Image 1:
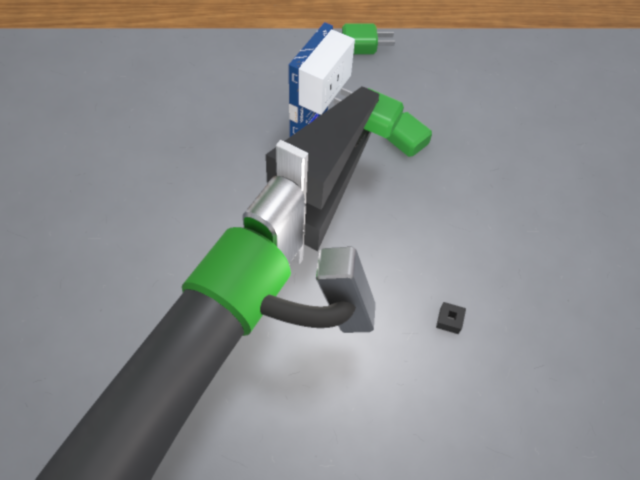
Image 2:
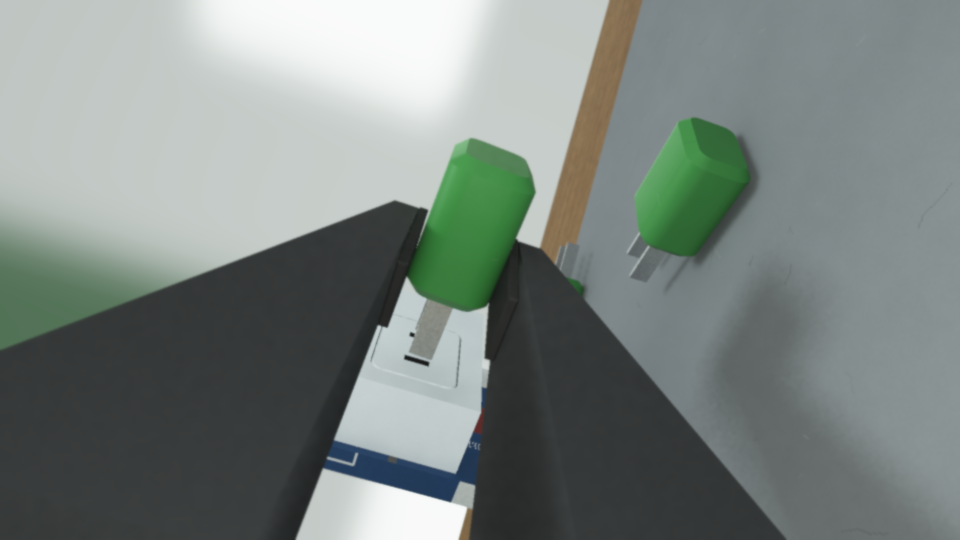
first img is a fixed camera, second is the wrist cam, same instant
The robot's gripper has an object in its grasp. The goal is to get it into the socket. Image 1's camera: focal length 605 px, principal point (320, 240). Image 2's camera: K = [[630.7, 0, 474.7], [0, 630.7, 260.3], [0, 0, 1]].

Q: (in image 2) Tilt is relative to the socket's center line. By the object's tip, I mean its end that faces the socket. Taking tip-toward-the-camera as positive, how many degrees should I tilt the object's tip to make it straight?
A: -3 degrees

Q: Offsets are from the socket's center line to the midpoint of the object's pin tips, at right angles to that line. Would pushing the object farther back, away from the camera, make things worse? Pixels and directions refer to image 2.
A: No

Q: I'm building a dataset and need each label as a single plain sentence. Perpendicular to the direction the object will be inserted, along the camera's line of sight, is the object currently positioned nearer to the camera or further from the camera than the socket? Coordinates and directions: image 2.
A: It is positioned nearer to the camera.

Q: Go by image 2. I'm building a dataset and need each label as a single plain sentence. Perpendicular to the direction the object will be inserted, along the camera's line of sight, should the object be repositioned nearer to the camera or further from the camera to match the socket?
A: It should be repositioned further from the camera.

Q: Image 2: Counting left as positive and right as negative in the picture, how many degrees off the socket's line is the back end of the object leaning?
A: -2°
